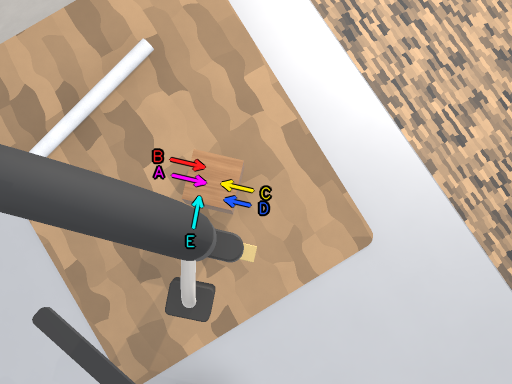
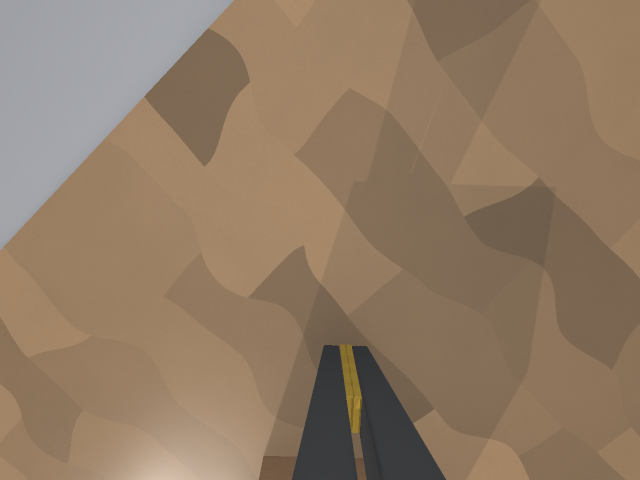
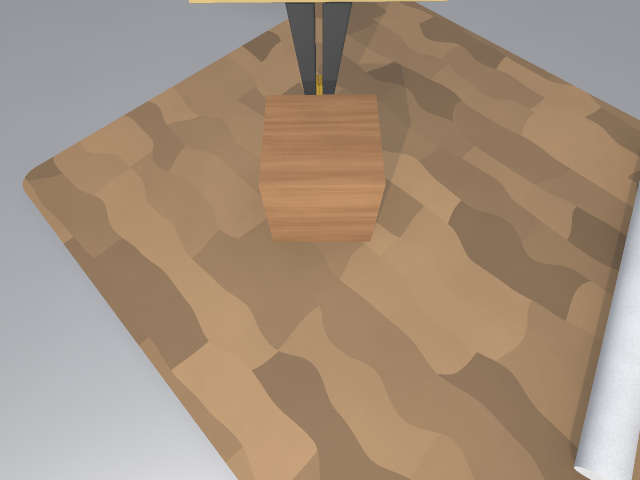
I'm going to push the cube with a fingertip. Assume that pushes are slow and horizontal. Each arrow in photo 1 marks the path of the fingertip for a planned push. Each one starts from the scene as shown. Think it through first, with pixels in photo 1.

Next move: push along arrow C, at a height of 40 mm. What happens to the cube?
Center of mass: (214, 182)
Path: (252, 190) to (222, 183)
The line of the push goes through the center of mass.
That leaves almost no lever to turn it.
Answer: It slides along with almost no turn.

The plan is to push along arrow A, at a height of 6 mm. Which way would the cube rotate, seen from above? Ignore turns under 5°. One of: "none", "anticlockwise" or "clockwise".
Center of mass: (214, 182)
Path: (173, 175) to (204, 182)
The line of the push goes through the center of mass.
That leaves almost no lever to turn it.
Answer: none
